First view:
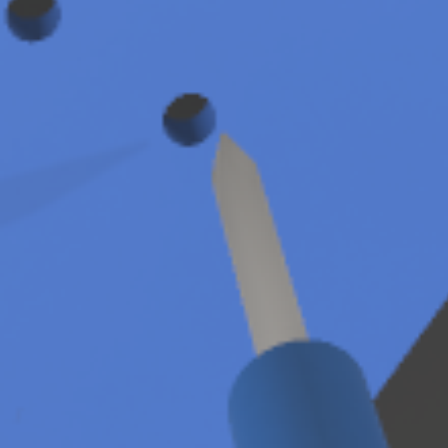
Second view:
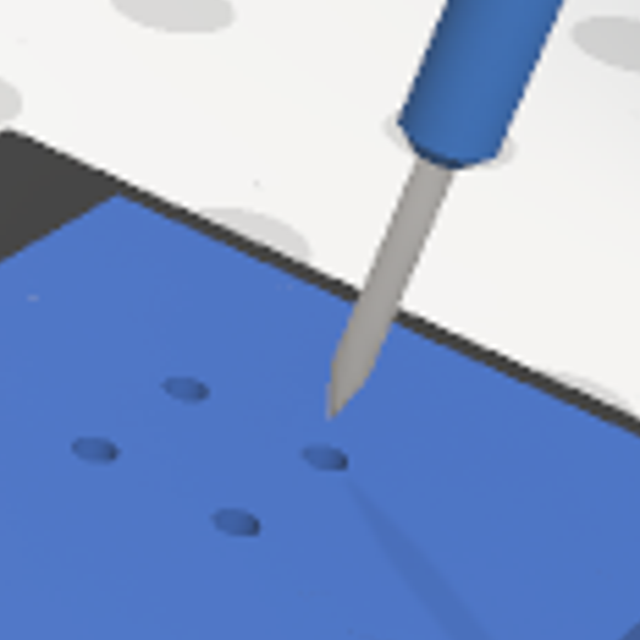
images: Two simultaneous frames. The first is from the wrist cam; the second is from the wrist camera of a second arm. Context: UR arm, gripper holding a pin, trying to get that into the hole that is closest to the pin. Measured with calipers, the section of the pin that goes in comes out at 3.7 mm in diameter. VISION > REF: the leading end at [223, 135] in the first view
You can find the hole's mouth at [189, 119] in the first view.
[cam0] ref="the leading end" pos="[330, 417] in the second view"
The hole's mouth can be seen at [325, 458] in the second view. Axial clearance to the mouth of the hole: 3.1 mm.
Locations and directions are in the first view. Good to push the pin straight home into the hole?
No. Tilt the pin's tail end 8 deg to the near side, pivoting on its leading end. Shift the pin 0.2 cm left and 0.1 cm to the near side. Then push it straight in.
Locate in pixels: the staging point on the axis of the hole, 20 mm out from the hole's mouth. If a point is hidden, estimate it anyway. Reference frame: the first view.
[221, 238]
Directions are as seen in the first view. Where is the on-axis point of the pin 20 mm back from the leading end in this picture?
[267, 292]
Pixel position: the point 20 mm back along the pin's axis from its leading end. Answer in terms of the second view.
[403, 241]
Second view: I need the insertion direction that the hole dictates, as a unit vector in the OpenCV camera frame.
[-0.09, 0.82, 0.56]
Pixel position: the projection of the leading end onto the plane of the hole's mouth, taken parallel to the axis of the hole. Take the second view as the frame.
[323, 444]
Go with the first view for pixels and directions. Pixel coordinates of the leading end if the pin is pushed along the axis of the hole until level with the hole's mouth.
[218, 119]
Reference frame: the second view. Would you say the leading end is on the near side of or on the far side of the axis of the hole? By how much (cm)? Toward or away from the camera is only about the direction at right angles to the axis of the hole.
0.2 cm to the far side
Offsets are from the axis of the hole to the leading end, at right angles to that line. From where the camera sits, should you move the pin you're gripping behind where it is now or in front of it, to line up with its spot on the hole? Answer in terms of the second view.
In front
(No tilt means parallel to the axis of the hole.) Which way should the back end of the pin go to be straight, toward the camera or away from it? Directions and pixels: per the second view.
Toward the camera, by 3°.
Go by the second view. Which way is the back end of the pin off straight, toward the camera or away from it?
Away from the camera, by 3°.
